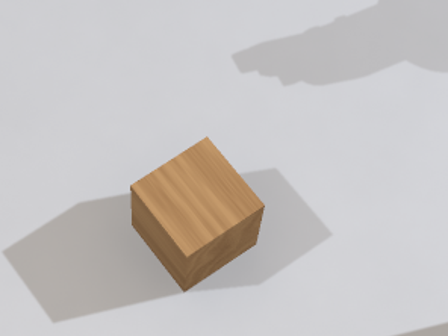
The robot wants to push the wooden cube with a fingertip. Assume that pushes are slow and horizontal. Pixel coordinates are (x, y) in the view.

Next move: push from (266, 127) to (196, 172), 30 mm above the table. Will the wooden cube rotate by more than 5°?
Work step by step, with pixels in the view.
In the view, it goes mostly left.
The center of mass is at (195, 215). Projected to the push's height, it's at (196, 209).
The push's line passes above the center of mass.
Pushing left, above the center of mass, turns it counterclockwise.
Answer: Yes
